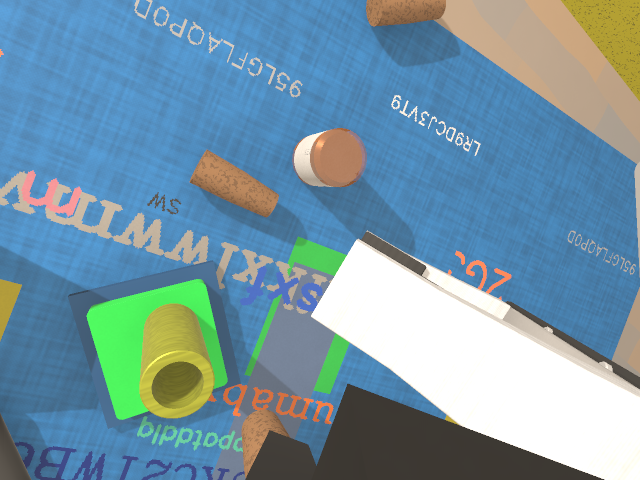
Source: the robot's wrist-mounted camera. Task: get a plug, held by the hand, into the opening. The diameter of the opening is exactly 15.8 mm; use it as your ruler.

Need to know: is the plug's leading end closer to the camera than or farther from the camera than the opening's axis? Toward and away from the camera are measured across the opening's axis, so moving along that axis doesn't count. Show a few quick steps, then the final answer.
Tip at (261, 428), opening at (178, 385)
Gap along the axis ≈ 12.3 mm
Pushed straight in, it lands at (252, 408)
Its miss has a component of 48.4 px farther from the camera
Scale that way ≈ 2.76 px/mm
Offset = 48.4 / 2.76 = 17.5 mm
Answer: Farther

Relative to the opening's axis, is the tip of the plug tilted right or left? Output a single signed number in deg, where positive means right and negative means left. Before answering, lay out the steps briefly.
Tip at (261, 428)
10 mm back along its center line: (266, 446)
If it were straight, that would be at (269, 447)
The difference has a component of 2.0 px left
At about 3.54 px/mm, that's 2.0 / 3.54 = 0.6 mm
Its tail end leans asin(0.6 / 10) = 3° that way, so its tip points right
Answer: 3

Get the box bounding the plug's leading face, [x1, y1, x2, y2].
[241, 409, 280, 447]

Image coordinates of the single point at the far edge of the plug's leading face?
(265, 445)

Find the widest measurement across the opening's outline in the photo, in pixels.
54 px

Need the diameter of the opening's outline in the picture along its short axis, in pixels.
45 px

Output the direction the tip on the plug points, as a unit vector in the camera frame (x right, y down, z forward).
[-0.30, -0.09, 0.95]

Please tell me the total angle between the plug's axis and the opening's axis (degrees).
5 deg
